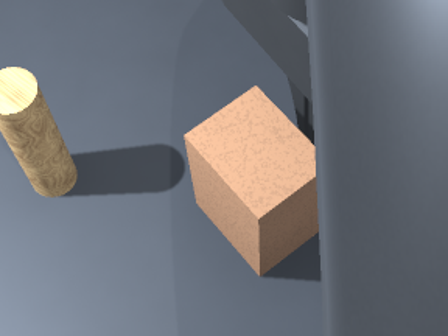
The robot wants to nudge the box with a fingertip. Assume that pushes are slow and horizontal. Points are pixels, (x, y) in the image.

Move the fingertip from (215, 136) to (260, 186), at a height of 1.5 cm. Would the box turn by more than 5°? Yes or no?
Yes
